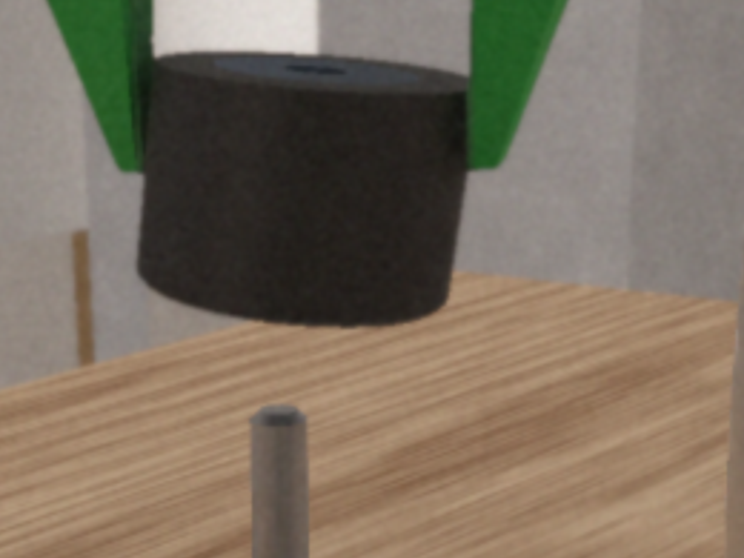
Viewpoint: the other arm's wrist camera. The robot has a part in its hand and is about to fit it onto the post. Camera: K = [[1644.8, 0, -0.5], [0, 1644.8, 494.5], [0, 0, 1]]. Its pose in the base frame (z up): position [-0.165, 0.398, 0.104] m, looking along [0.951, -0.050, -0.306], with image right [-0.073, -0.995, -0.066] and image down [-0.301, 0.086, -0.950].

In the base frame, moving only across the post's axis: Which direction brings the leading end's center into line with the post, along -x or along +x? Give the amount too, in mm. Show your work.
Move right ≈ -1.2 mm, along [-0.23, -0.97, 0.00]
Move farther from the camera ≈ -1.6 mm, along [0.97, -0.23, 0.00]
x: -1.2 × -0.23 + -1.6 × 0.97 = -1.3 mm
Answer: -x, 1.3 mm
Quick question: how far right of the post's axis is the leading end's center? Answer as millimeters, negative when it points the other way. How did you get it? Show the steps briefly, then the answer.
Leading end at (289,288), post at (278,409)
Gap along the axis ≈ 12.0 mm
Pushed straight on, it lands at (290,404)
Its miss has a component of 12.2 px right
Scale that way ≈ 9.95 px/mm
Offset = 12.2 / 9.95 = 1.2 mm
Answer: 1.2
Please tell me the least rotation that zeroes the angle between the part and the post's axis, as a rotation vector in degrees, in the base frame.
[-7, 4, 0]
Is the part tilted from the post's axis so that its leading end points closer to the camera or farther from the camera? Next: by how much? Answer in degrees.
farther, 2°
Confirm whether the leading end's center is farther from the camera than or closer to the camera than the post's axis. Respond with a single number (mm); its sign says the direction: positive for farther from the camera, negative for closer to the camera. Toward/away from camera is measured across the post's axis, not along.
1.6
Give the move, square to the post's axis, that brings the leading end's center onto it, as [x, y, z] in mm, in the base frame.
[-1.3, 1.6, 0.0]
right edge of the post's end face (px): (297,408)
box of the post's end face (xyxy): [259, 404, 297, 414]
